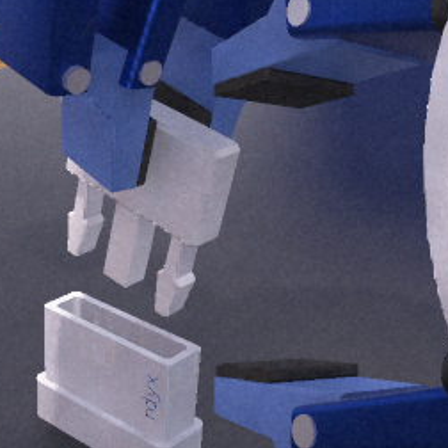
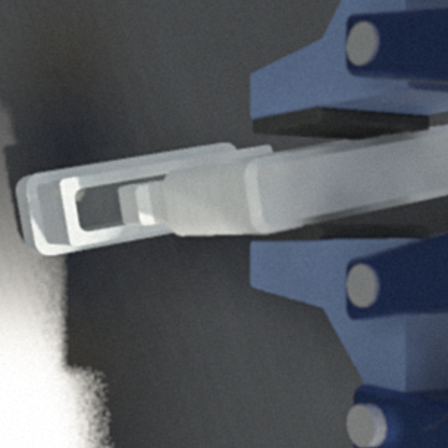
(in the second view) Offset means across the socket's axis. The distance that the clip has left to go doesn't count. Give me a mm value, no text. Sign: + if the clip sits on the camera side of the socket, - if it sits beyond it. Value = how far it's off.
-0.7
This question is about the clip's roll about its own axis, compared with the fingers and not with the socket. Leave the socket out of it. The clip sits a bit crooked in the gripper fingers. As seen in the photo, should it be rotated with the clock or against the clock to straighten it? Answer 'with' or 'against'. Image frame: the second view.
with
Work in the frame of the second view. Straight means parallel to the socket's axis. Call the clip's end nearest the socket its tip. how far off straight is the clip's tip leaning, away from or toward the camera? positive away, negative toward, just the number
-12°
